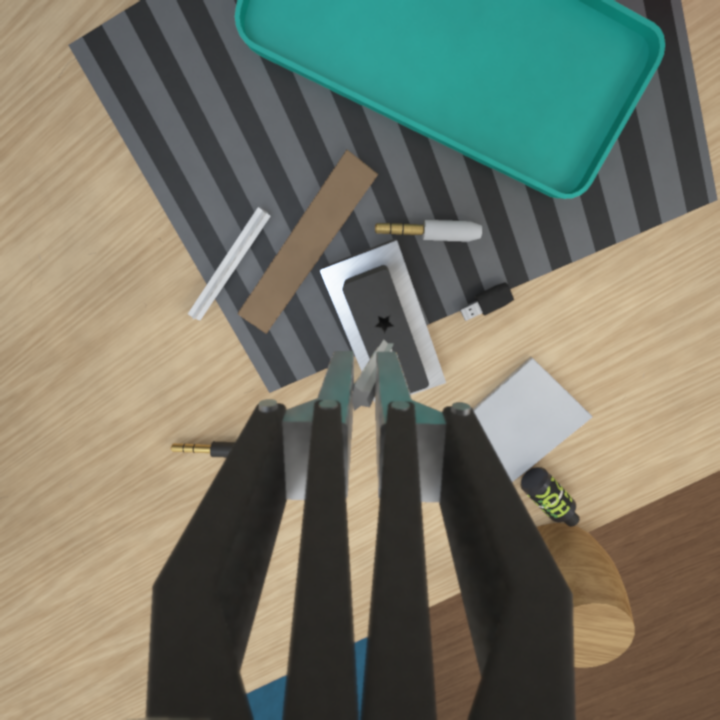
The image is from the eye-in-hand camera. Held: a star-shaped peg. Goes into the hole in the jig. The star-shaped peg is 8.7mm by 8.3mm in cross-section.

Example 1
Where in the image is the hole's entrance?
(384, 323)
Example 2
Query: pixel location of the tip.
(386, 348)
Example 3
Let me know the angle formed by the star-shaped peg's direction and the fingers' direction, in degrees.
11
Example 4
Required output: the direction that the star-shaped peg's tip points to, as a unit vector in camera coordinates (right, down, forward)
[0.16, -0.22, 0.96]
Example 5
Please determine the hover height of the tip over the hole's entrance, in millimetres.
44
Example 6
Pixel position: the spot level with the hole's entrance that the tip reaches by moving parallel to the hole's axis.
(383, 324)
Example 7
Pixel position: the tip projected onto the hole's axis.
(387, 347)
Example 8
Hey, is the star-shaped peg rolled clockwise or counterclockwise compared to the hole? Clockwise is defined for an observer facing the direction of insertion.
clockwise
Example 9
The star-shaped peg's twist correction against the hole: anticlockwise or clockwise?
The twist correction is anticlockwise.
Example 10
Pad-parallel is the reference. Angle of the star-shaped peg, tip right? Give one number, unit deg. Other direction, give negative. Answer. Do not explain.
8
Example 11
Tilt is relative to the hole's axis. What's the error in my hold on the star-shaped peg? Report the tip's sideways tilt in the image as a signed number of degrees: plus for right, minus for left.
7°
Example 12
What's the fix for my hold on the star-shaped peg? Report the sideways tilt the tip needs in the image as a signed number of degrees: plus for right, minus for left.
-7°
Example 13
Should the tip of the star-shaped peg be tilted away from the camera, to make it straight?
No
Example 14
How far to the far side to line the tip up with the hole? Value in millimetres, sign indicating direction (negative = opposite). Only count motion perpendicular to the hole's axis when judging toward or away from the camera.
0
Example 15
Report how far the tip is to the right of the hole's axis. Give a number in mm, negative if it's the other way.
-1
